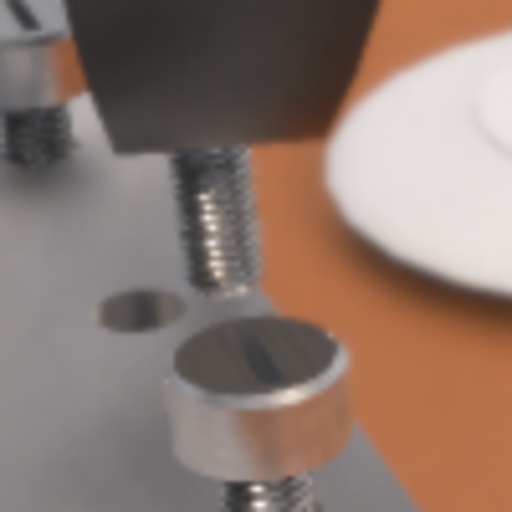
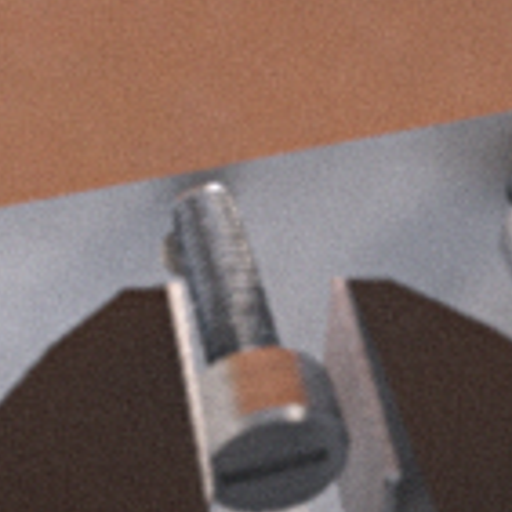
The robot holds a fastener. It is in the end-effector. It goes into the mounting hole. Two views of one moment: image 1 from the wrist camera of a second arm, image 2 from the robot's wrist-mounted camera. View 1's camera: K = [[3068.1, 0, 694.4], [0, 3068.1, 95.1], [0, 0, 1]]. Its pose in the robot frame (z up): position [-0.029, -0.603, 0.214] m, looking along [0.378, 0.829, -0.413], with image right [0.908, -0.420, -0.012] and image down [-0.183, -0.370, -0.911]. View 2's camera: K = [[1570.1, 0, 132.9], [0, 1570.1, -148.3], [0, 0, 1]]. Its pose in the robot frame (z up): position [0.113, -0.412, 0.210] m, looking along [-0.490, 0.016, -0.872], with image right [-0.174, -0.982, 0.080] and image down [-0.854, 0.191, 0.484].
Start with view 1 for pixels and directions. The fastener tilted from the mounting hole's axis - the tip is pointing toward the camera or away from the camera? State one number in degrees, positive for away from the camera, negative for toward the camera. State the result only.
5
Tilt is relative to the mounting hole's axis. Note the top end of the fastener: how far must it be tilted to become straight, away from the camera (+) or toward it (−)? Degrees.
5°
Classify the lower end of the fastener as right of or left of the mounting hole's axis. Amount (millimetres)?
6.3 mm right
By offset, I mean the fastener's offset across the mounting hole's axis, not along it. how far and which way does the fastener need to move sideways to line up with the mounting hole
6.3 mm left
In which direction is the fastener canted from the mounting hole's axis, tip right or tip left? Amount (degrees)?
2 degrees right
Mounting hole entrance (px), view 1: (139, 310)
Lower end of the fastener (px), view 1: (224, 278)
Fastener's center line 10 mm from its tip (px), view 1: (209, 159)
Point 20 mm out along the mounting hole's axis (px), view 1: (114, 56)
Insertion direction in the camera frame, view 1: [0.01, 0.91, 0.41]
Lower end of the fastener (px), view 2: (204, 210)
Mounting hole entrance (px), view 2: (197, 250)
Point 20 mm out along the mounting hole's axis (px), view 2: (227, 437)
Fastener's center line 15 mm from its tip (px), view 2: (242, 350)
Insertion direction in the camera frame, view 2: [-0.08, -0.48, 0.87]
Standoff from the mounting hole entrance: 1.8 mm
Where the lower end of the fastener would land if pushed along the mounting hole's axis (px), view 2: (201, 195)
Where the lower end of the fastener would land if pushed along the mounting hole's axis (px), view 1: (226, 300)
